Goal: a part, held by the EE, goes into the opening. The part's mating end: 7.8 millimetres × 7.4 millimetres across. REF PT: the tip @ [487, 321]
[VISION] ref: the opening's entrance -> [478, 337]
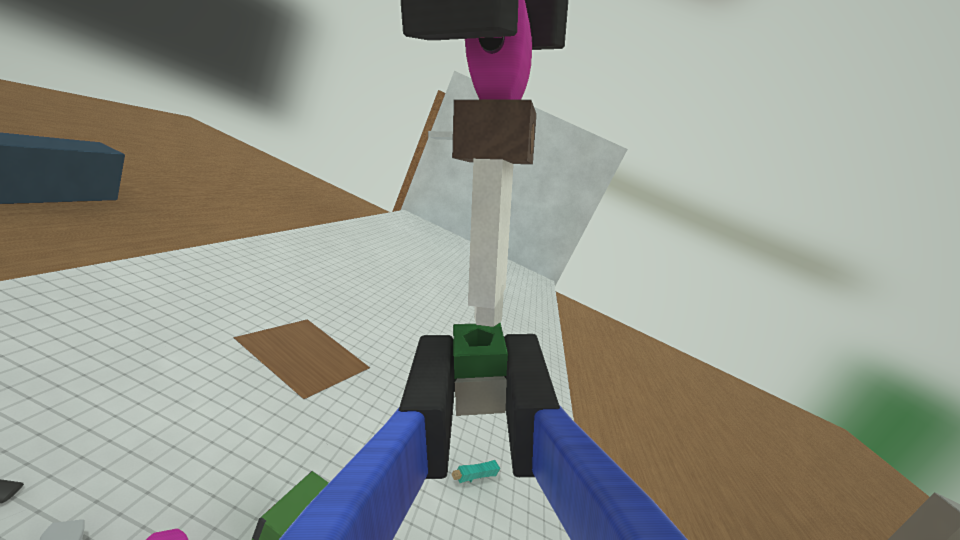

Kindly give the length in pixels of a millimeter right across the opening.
3.4
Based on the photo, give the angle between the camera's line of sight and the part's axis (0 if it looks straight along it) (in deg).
69°
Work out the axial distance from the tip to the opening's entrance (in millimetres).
8 mm
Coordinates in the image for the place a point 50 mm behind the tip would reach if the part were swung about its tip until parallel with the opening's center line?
[489, 125]
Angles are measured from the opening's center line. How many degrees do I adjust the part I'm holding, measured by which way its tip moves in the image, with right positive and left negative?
2°
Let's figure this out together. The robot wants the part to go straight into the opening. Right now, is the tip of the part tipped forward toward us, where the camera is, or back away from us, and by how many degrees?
Forward toward us, 13 degrees.
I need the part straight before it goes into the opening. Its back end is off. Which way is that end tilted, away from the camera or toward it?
Away from the camera.
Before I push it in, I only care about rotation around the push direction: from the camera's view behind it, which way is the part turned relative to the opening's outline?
Clockwise
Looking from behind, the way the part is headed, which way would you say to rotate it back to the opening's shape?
Counterclockwise.
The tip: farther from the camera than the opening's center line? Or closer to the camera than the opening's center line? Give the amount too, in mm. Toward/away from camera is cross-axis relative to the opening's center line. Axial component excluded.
closer, 4 mm
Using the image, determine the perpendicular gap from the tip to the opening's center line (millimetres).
5 mm
